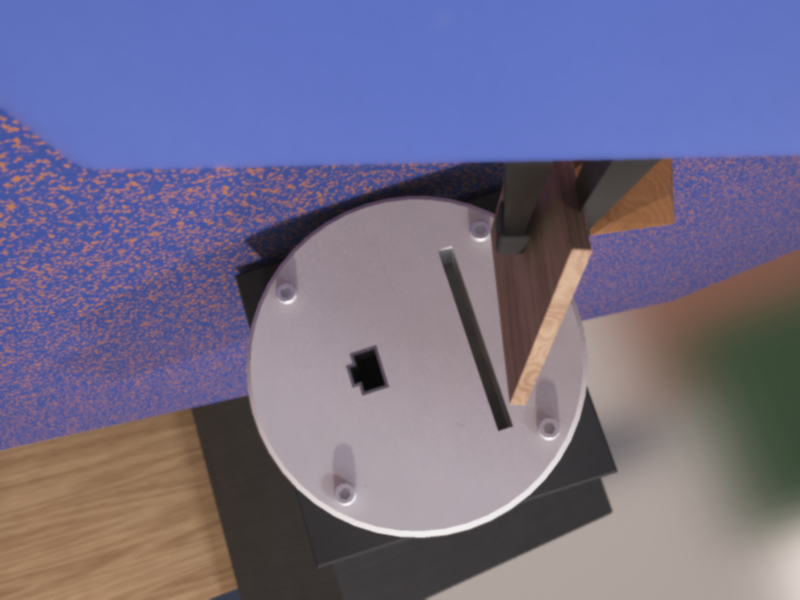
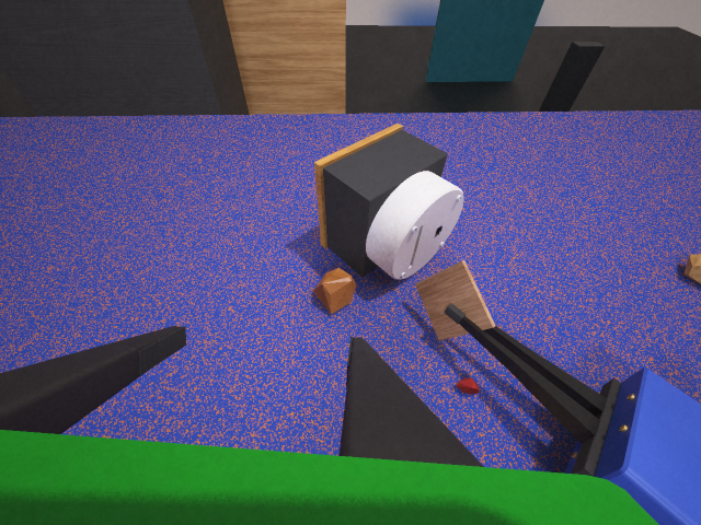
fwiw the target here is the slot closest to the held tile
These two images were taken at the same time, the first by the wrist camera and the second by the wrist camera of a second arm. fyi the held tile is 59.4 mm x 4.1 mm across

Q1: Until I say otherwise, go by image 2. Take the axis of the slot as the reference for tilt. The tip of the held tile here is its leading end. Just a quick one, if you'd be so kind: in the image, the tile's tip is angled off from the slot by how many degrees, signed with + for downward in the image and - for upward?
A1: -29°

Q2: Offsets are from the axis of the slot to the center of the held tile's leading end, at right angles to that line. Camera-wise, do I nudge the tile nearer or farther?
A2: farther

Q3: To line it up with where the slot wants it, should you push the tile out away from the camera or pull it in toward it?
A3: Push out

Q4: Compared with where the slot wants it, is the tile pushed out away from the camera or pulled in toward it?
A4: Pulled in

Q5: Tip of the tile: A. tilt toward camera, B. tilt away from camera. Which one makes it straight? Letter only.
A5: B

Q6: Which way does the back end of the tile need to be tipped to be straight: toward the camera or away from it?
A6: The back end needs to be tipped toward the camera.

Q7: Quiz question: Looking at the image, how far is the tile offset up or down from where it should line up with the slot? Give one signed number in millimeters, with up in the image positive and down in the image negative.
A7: -6 mm
